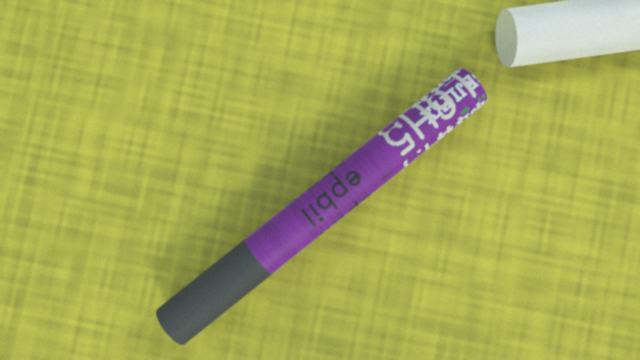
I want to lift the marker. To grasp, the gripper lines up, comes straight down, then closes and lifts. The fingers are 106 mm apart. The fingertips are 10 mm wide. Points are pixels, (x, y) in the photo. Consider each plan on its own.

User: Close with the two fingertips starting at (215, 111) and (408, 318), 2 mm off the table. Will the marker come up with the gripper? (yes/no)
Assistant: yes

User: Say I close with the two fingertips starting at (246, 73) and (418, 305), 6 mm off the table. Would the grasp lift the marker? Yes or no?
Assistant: Yes
